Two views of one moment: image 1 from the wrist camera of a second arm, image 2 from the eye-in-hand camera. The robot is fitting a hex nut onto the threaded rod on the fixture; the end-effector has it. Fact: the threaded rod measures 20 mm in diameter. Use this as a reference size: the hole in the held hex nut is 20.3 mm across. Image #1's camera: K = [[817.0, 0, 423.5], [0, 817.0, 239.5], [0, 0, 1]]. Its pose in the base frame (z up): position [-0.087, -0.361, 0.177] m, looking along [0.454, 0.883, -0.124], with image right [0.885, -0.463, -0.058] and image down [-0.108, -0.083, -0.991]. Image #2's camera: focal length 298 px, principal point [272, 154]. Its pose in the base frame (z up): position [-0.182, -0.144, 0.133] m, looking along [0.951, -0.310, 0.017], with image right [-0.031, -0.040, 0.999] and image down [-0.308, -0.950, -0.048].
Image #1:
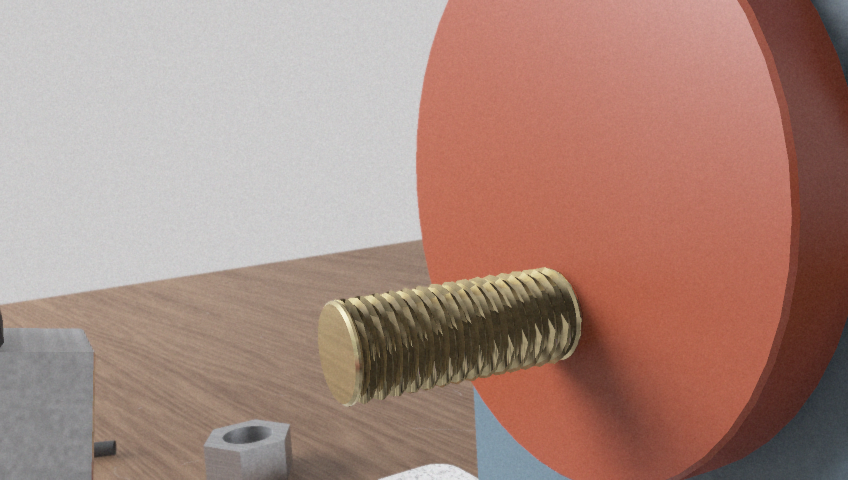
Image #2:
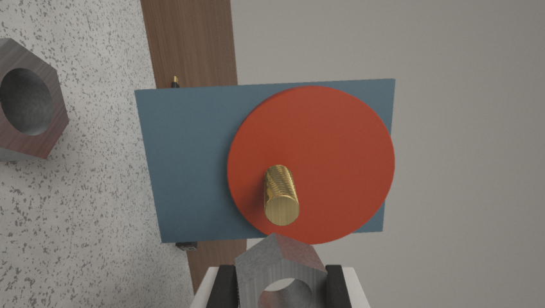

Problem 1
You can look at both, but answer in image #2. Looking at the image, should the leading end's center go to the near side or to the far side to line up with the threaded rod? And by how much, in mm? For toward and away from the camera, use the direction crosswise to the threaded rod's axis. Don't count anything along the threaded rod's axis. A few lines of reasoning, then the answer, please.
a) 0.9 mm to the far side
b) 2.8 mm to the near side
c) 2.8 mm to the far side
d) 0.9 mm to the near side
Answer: Image #2: leading end at [275, 270], threaded rod at [282, 211]
Image #1: leading end at [81, 442], threaded rod at [335, 353]
Let g be the gap along the axis, d the offset away from image #2's camera, and s the offset to the right in image #2
s ≈ -5.8 mm
In image #2 it looks 23.6 mm out along the axis: 0.49 g + 0.87 d + 0.03 s = 23.6
In image #1 it looks 40.4 mm out along the axis: 0.94 g - 0.33 d - 0.08 s = 40.4
Solving: g = 43.5 mm, d = 2.8 mm
Answer: b
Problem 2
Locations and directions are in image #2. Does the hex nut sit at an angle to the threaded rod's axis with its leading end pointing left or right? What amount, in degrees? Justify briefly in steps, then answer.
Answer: Leading end at [275, 270]
10 mm back along its center line: [280, 288]
If it were straight, that would be at [276, 288]
The difference has a component of 4.5 px right
At about 2.63 px/mm, that's 4.5 / 2.63 = 1.7 mm
Its tail end leans asin(1.7 / 10) = 10° that way, so its leading end points left
Answer: 10° left
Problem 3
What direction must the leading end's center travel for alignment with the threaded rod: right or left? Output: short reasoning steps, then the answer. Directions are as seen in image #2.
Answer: Leading end at [275, 270], threaded rod at [282, 211]
Gap along the axis ≈ 43.5 mm
Pushed straight on, it lands at [272, 216]
Its miss has a component of 10.5 px left
Scale that way ≈ 1.82 px/mm
Offset = 10.5 / 1.82 = 5.8 mm
Answer: Right
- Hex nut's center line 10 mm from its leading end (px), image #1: [8, 446]
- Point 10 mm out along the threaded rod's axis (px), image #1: [282, 363]
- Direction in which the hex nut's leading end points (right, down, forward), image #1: [0.88, 0.06, 0.46]
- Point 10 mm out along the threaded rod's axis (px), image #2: [283, 220]
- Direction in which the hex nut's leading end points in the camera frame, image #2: [-0.20, -0.29, 0.93]
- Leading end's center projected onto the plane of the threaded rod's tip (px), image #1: [344, 388]
